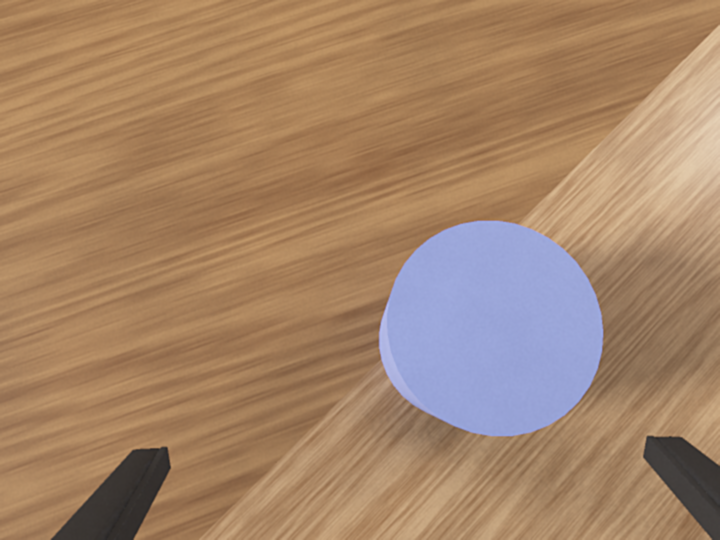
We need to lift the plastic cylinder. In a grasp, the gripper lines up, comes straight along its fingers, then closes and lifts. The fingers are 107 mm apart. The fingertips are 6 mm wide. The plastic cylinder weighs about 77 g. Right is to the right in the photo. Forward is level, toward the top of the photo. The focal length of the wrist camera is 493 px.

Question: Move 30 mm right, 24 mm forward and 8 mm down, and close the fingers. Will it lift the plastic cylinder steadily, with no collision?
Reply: Yes.
